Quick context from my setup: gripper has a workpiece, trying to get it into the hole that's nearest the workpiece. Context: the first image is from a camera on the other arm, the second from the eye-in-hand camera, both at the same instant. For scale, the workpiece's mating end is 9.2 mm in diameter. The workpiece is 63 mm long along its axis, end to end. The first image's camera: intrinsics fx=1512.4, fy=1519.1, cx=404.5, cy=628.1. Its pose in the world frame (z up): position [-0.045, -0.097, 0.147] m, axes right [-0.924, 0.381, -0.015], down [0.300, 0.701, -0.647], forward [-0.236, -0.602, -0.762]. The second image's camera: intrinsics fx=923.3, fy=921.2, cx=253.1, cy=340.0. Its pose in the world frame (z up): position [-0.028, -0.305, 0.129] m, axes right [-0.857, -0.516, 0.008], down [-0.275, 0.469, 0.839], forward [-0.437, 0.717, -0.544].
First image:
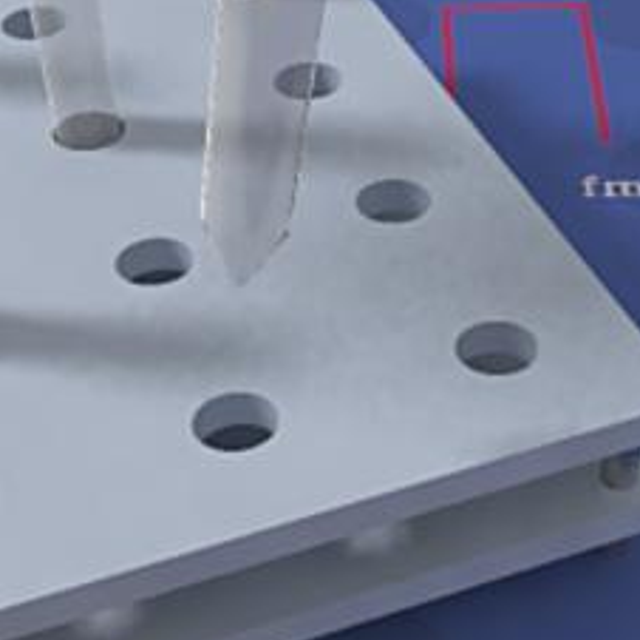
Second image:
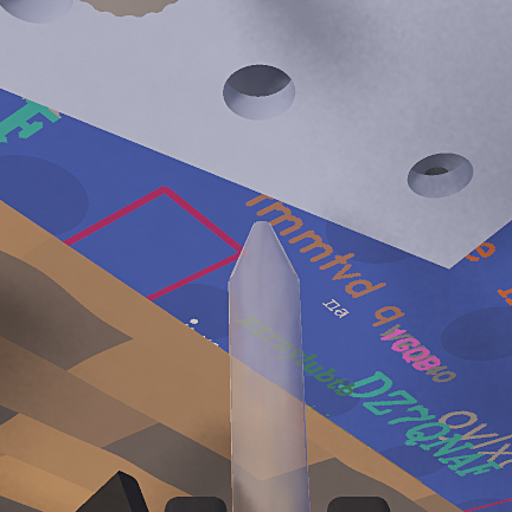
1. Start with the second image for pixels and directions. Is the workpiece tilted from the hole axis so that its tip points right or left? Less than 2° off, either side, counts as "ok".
ok

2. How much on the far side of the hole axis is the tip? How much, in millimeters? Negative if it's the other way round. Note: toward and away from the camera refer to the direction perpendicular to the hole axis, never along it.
3

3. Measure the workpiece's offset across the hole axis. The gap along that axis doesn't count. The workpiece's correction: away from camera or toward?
Toward the camera.

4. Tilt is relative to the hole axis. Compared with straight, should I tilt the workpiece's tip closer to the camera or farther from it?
Farther from the camera.

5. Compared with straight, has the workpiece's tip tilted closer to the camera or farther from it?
Closer to the camera.
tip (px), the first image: [239, 278]
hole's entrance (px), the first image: [235, 421]
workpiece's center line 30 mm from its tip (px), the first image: [268, 29]
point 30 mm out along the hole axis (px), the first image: [205, 198]
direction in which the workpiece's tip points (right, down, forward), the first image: [-0.17, 0.54, 0.82]
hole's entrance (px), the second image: [259, 93]
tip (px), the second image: [261, 224]
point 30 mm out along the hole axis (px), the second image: [261, 260]
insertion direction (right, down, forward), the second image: [-0.01, -0.84, 0.54]
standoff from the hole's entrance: 22 mm
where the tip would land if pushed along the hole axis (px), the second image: [259, 110]
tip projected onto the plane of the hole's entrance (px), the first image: [257, 432]

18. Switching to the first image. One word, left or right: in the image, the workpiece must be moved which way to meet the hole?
left

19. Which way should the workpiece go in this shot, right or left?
It should go left.

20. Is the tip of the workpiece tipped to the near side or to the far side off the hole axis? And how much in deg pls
far side, 8°

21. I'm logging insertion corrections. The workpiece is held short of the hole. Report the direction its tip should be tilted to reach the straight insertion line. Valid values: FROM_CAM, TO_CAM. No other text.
TO_CAM
